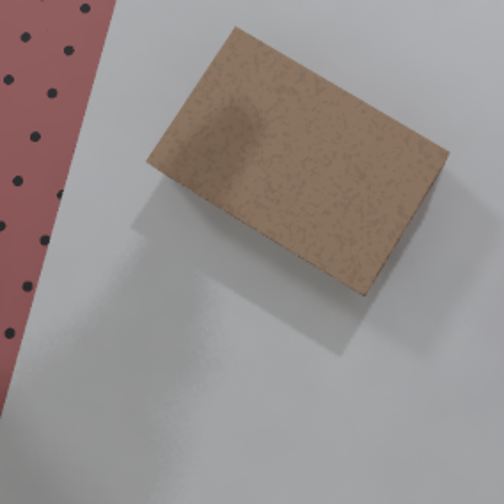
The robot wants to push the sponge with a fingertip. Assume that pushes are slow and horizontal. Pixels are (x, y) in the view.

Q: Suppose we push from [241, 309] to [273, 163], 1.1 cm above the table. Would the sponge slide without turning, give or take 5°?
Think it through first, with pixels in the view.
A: In the view, it goes mostly up.
The center of mass is at [301, 164].
The push's line passes left of the center of mass.
Pushing up, left of the center of mass, turns it clockwise.
Answer: No
